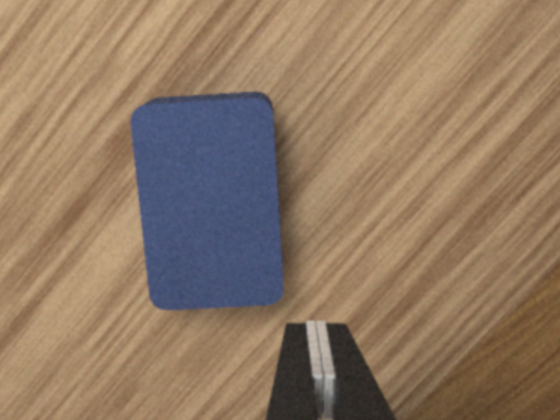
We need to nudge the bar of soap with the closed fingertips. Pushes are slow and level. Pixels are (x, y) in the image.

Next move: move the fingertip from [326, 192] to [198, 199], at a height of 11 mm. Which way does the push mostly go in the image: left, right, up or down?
left

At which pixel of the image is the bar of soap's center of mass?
[211, 199]

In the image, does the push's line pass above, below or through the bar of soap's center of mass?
Through it

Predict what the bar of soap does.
It slides along with almost no turn.
